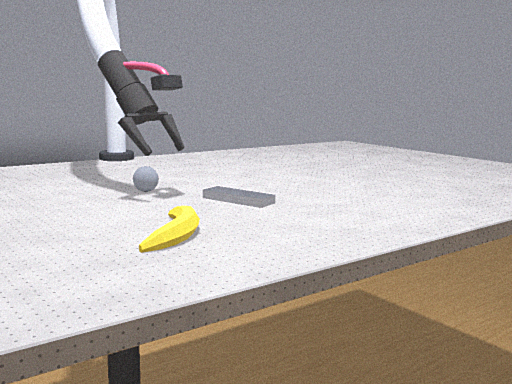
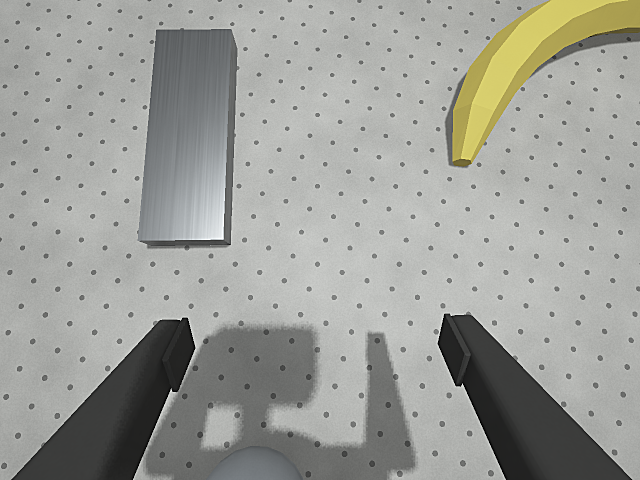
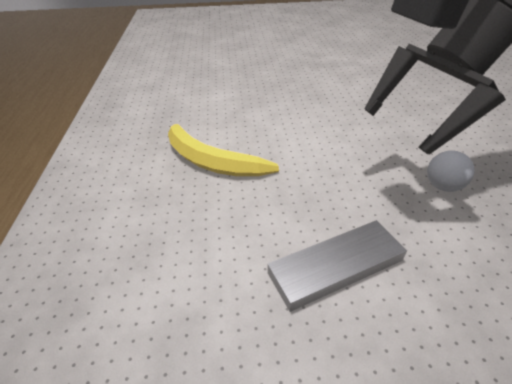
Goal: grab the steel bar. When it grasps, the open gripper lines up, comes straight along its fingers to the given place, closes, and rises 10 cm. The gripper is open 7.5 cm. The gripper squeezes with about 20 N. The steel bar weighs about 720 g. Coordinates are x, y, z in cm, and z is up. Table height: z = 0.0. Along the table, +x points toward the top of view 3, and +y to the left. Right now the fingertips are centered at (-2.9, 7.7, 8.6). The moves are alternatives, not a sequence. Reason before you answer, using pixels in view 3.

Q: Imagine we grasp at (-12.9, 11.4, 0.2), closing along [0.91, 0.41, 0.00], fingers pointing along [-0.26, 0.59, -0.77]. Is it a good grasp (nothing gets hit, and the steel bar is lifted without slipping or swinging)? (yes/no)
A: Open fingertips: (343, 231) and (390, 286)
Their height above the table: 0.2 cm
Way in: a finger hits the table at (395, 286).
Answer: no

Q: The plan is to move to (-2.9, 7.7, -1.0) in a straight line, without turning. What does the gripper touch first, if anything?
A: Path of the gripper's tip: (393, 130) to (373, 197)
Height above the table: 8.6 cm to -1.0 cm
After 8.3 cm, a finger hits the table at (400, 210).
Answer: The table
